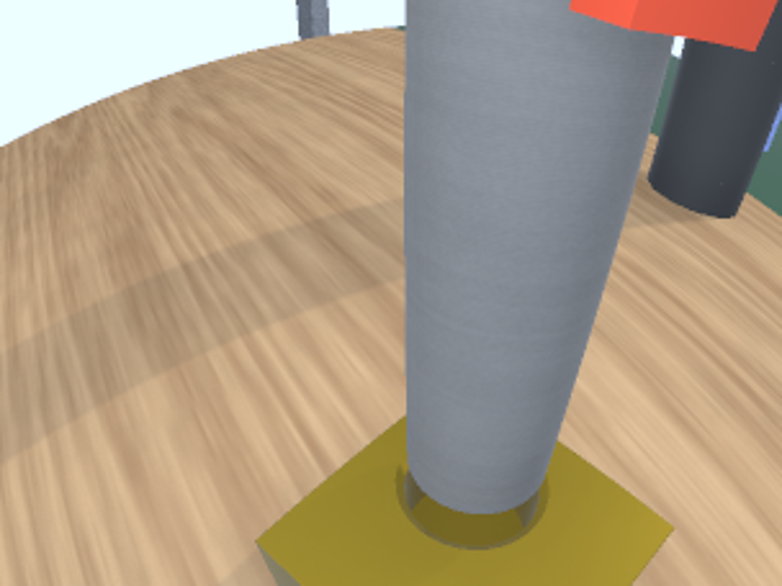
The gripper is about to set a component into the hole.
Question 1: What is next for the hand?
It's lined up and straight, so guide it straight in.
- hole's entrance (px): (472, 481)
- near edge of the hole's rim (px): (464, 540)
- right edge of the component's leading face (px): (536, 469)
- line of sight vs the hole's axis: 35°
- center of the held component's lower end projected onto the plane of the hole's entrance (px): (473, 481)
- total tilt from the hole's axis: 0°
